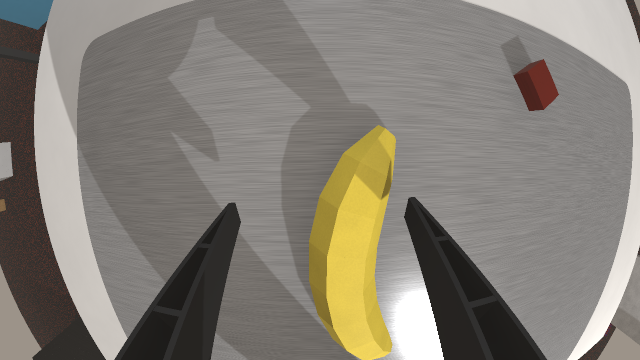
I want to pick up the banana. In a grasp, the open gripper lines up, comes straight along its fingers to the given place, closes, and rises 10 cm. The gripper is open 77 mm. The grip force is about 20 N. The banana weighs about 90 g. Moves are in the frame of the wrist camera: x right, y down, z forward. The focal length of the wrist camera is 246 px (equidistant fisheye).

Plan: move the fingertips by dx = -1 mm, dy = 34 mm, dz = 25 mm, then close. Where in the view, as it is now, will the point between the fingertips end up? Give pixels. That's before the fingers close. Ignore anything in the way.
(320, 264)

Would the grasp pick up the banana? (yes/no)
yes
